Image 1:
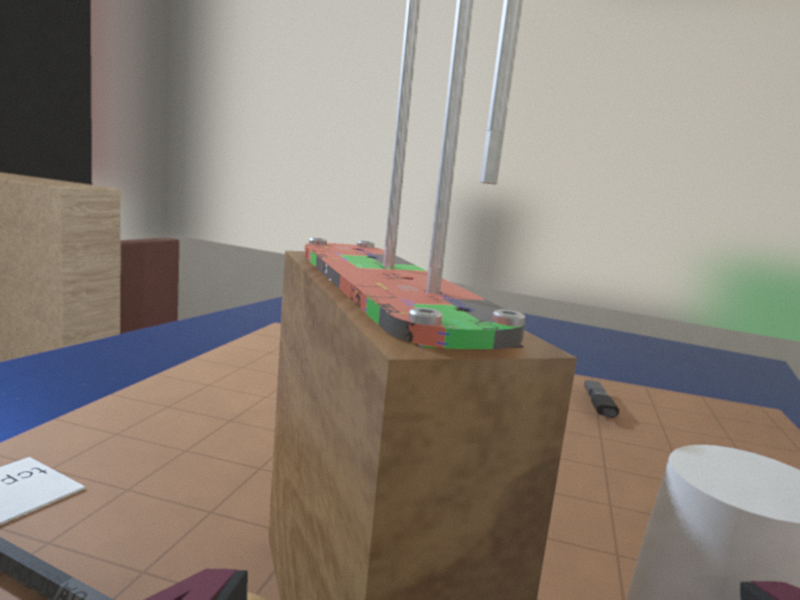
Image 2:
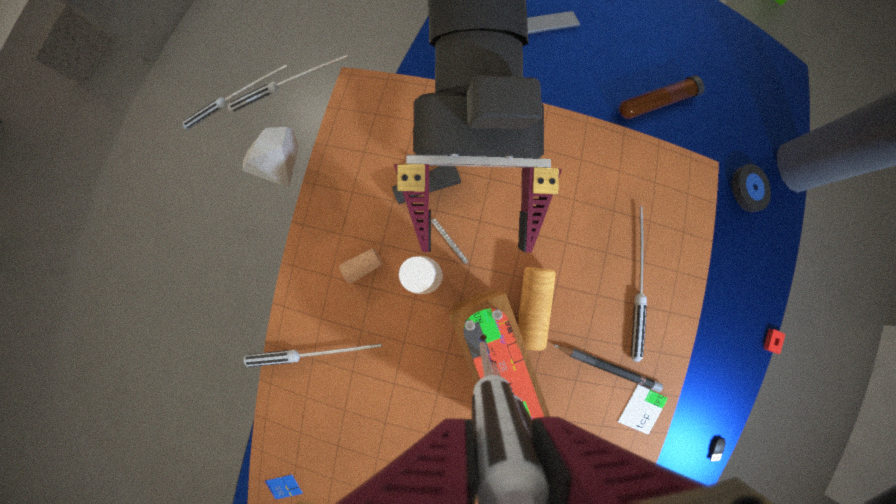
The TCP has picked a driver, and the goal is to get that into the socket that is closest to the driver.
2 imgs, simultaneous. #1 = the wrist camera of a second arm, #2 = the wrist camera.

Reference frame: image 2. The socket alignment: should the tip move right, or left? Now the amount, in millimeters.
right, 1.7 mm

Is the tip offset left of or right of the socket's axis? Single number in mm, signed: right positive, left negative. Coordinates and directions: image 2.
-1.7

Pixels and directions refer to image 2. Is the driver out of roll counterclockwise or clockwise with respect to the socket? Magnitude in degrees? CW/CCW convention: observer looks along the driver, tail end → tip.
Unclear from this view: probably between 34.0 degrees clockwise and 7.0 degrees counterclockwise. I'd look again from closer, or from another side.

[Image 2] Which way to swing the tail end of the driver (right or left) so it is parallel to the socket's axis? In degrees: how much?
right, 0.7 degrees

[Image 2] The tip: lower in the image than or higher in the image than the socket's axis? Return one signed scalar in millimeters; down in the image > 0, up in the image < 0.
0.0

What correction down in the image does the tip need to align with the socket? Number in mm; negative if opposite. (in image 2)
0.0
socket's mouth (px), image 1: [463, 309]
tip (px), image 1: [488, 183]
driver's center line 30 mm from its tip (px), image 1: [510, 20]
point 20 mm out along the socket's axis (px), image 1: [476, 211]
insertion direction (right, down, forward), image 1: [-0.10, 0.97, 0.20]
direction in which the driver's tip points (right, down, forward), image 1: [-0.11, 0.97, 0.19]
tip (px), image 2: [482, 344]
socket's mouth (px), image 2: [483, 337]
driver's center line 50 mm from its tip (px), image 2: [486, 366]
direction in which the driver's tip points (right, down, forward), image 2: [0.05, 0.07, 1.00]
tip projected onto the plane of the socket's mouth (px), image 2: [480, 337]
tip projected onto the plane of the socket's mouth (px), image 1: [472, 310]
